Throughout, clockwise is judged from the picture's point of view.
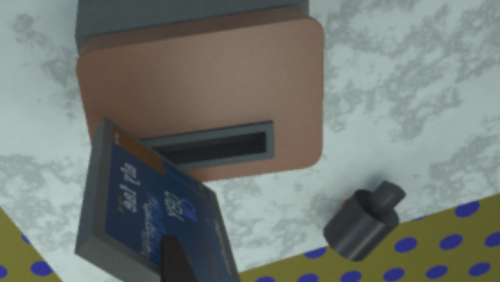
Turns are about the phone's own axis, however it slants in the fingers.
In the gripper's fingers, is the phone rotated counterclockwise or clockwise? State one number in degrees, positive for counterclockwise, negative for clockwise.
-29

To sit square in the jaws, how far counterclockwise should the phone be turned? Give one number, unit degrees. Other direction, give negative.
29
